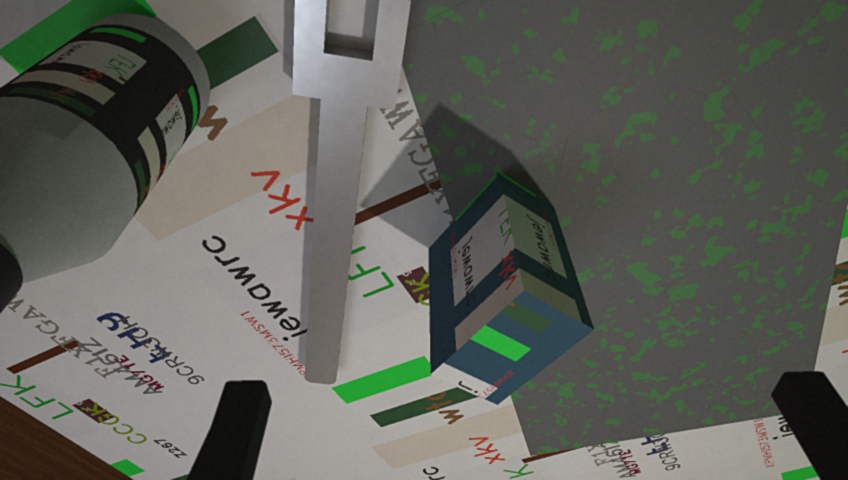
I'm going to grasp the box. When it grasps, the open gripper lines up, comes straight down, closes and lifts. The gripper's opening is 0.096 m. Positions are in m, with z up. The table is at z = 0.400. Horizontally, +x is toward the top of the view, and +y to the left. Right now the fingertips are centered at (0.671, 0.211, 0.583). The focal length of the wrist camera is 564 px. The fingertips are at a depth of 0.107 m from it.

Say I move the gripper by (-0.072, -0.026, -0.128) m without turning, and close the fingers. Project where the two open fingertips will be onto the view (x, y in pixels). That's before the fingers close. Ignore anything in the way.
(414, 255) and (629, 251)

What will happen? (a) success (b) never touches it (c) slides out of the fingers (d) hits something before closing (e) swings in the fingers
c

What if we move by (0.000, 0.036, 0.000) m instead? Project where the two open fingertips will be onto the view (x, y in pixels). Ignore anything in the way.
(80, 391) and (584, 383)

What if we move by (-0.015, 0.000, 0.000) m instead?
(282, 436) and (746, 429)
